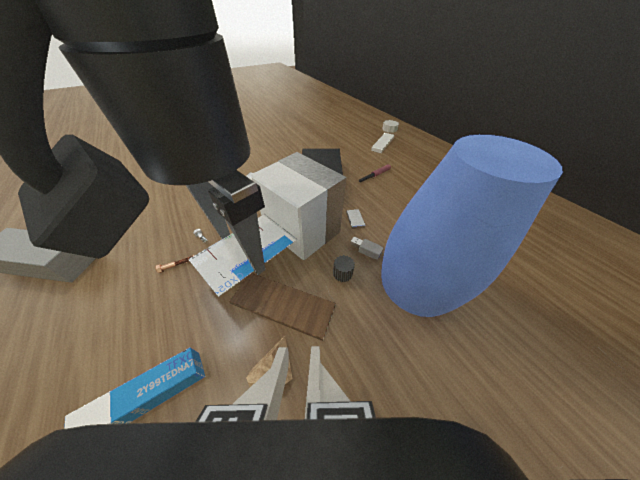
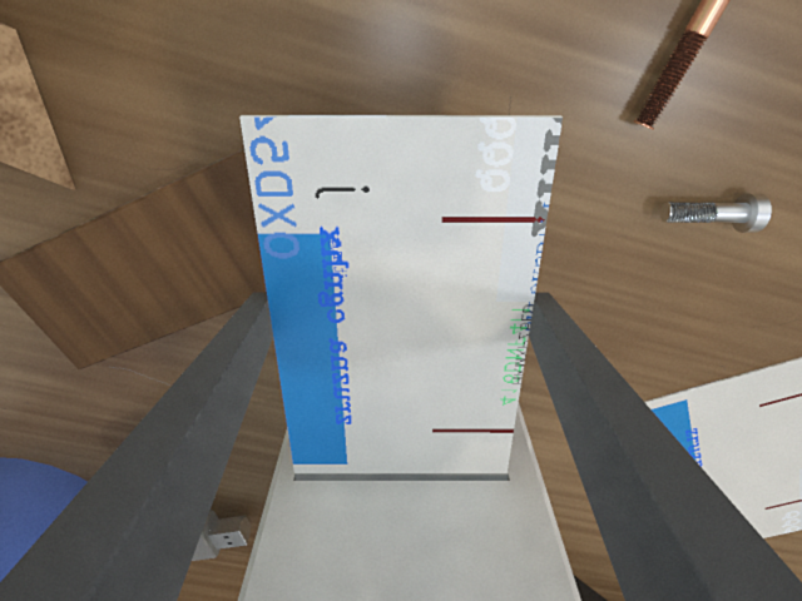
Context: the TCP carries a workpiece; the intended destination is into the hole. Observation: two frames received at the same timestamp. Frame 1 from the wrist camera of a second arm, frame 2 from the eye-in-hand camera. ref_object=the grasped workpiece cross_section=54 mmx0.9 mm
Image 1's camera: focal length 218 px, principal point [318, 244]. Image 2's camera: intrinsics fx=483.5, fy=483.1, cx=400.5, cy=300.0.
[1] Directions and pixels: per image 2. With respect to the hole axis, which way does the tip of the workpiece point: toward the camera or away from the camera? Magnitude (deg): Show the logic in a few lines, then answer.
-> If it were straight, the workpiece would be seen about 41° from end-on
It's seen about 41° from end-on
Its tail end leans 41 - 41 = 0°
Answer: 0°

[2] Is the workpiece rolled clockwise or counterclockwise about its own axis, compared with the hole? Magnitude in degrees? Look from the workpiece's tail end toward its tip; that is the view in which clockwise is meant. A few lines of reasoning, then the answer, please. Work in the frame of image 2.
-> Across its tip, its midline runs from [300, 472] to [501, 472]
Matched to the hole, that would run from [300, 472] to [501, 472]
So it's rolled about 0°
Answer: 0°

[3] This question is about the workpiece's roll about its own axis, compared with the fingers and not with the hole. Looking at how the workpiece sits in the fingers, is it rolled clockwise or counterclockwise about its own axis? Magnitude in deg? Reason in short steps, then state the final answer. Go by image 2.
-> Across its tip, its midline runs from [300, 472] to [501, 472]
Square in the fingers, that would run from [300, 472] to [501, 472]
So it's rolled about 0°
Answer: 0°

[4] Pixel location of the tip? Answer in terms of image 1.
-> [278, 227]

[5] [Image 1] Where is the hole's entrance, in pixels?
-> [280, 226]

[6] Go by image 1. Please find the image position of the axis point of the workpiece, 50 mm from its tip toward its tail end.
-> [238, 253]

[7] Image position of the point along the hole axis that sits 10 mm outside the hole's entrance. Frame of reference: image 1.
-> [272, 231]

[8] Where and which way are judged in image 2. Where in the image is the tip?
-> [400, 472]

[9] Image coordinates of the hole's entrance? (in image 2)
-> [401, 477]

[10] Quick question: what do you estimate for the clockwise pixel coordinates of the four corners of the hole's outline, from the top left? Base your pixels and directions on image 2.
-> [295, 473], [507, 473], [509, 480], [294, 480]

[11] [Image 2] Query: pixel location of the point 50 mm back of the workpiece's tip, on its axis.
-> [401, 302]

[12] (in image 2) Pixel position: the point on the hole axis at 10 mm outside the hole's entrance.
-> [401, 449]

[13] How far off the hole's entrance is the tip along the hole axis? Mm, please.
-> 1.8 mm

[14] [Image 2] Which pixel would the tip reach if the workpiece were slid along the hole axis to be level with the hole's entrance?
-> [400, 477]

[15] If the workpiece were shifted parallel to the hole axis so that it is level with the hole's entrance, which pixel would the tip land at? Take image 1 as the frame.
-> [280, 226]

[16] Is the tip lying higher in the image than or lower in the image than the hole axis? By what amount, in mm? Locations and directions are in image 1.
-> lower, 0.1 mm
